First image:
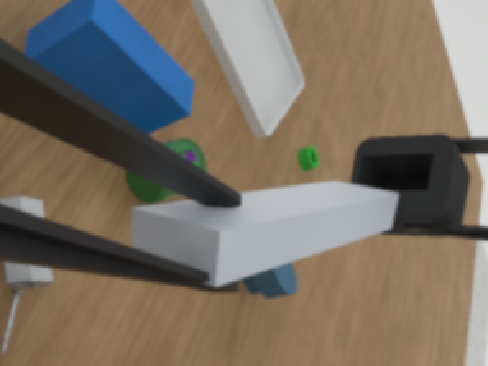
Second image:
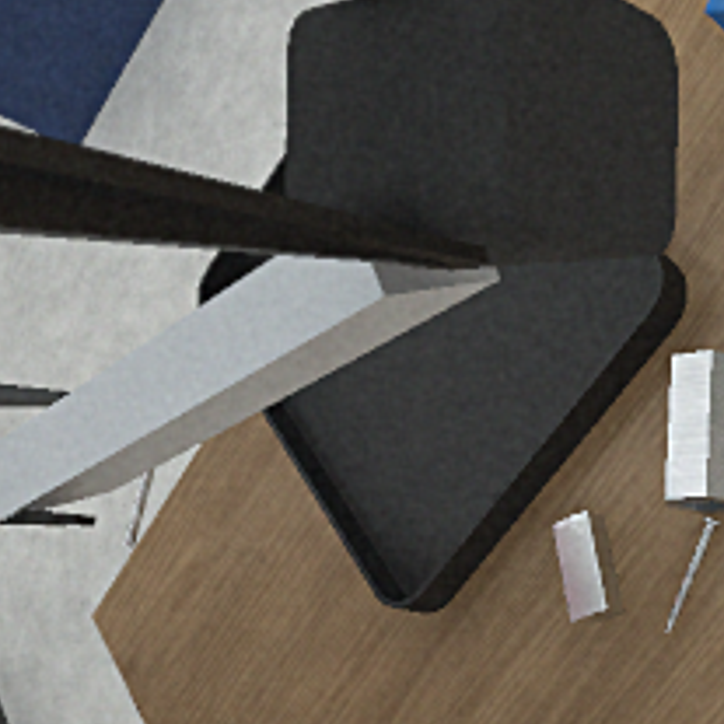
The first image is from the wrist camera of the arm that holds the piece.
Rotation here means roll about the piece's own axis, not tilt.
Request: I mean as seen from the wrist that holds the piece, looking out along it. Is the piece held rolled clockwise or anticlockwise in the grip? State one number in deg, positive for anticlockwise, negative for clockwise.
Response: -19
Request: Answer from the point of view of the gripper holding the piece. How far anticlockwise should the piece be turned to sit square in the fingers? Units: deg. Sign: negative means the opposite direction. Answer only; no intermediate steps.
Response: 19
